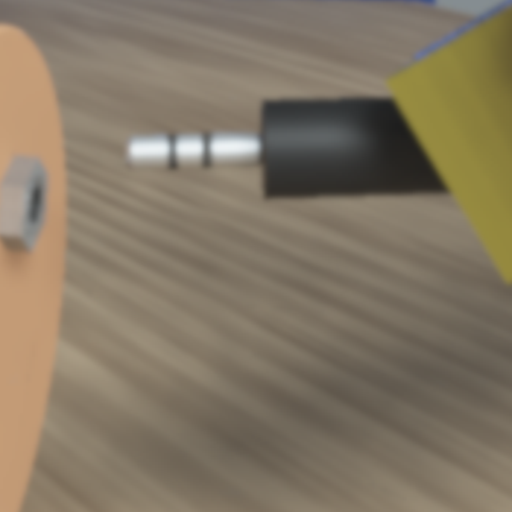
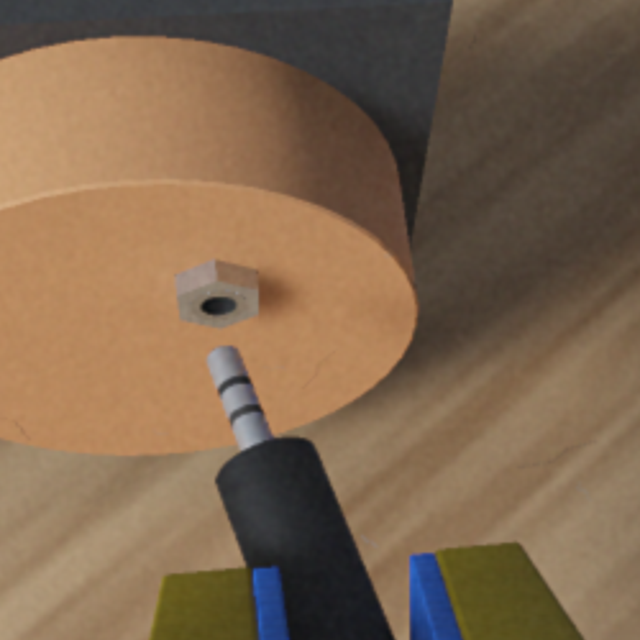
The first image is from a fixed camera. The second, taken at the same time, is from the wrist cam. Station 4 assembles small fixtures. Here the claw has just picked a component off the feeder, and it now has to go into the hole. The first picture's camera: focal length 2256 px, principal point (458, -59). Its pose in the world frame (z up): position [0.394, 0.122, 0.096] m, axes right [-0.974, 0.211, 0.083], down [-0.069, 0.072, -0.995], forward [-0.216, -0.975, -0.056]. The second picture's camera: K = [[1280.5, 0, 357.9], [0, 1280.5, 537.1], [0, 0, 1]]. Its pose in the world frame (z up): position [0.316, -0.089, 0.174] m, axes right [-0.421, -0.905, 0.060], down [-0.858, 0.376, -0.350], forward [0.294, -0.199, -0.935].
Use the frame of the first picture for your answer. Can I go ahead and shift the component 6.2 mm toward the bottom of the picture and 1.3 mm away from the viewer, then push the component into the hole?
No. Tilt the component's back end 7.4° toward the bottom of the picture and 12.5° toward the viewer, pivoting on its leading end. Then make that move, and push it straight in.
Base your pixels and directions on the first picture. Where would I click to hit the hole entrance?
(35, 205)
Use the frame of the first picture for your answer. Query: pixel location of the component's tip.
(126, 153)
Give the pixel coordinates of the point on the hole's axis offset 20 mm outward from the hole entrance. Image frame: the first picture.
(225, 224)
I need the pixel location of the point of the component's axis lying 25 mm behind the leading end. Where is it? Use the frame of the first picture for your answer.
(369, 146)
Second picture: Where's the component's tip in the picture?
(221, 352)
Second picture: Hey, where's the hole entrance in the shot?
(218, 305)
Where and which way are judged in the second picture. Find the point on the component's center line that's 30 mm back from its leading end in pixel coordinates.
(323, 611)
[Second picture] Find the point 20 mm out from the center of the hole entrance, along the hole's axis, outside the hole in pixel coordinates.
(234, 475)
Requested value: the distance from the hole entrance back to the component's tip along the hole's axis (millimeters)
9.2 mm
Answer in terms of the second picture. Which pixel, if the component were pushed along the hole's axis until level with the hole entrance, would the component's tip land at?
(214, 274)
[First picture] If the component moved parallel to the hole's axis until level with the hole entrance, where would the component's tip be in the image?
(39, 144)
